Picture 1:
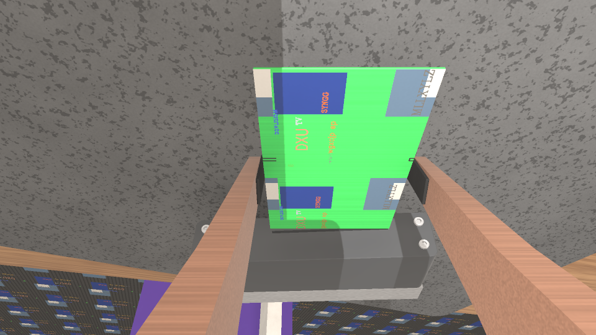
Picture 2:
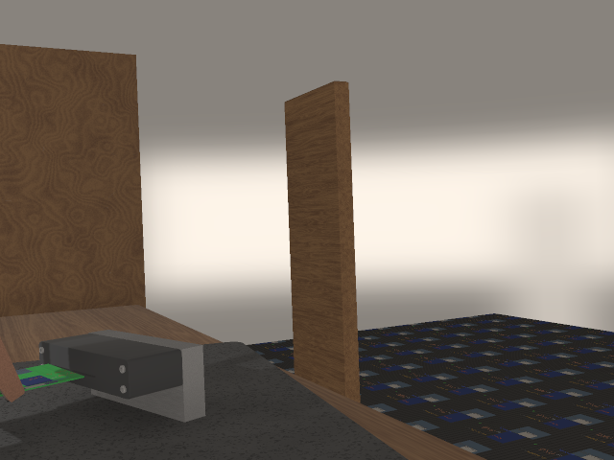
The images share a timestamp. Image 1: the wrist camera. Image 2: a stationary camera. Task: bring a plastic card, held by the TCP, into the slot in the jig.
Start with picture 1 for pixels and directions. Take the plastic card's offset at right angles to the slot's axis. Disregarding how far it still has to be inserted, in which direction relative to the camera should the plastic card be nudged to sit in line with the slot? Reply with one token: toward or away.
away
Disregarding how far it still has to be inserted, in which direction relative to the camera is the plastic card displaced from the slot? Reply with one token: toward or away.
toward
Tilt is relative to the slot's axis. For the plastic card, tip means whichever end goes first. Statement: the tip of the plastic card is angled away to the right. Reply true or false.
false
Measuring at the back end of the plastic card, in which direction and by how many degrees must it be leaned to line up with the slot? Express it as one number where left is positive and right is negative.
+4°
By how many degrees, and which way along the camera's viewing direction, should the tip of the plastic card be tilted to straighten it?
2° away from the camera
